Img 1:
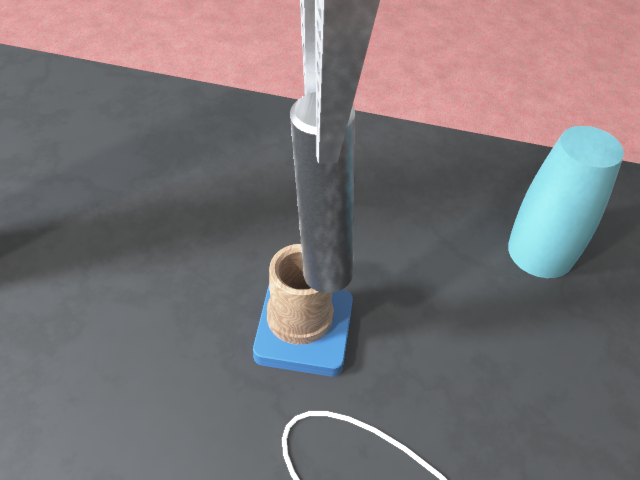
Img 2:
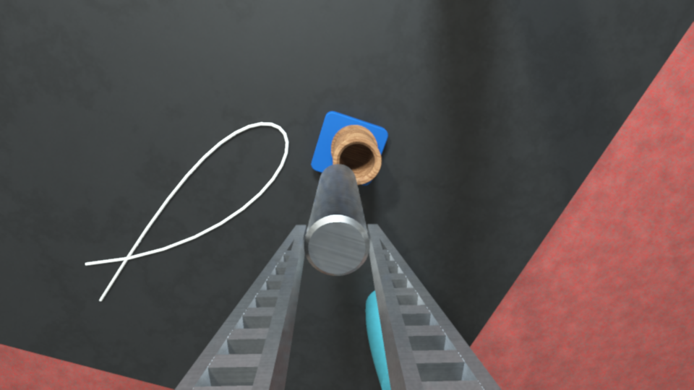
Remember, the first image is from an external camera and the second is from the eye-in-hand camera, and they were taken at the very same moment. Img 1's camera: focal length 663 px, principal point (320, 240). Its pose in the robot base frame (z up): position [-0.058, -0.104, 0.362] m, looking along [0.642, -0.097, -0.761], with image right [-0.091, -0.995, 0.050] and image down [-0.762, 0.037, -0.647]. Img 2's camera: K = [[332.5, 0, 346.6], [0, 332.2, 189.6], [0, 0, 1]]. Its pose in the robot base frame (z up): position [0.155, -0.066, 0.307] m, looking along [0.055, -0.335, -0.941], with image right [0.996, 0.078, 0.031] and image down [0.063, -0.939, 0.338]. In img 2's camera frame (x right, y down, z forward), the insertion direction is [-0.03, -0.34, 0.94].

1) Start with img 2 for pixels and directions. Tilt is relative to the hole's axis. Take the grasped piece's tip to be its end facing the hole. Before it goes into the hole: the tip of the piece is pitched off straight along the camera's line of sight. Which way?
Away from the lens
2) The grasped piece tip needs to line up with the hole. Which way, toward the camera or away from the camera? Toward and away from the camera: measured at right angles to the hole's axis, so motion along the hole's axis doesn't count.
Toward
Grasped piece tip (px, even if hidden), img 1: (328, 274)
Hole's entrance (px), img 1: (302, 268)
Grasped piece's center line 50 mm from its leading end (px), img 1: (326, 214)
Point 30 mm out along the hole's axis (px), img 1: (303, 234)
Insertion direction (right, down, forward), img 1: [-0.05, 0.65, 0.76]
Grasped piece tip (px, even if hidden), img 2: (337, 181)
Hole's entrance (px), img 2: (357, 161)
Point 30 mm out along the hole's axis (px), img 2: (359, 173)
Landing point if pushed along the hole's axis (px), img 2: (337, 177)
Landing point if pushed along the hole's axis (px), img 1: (327, 286)
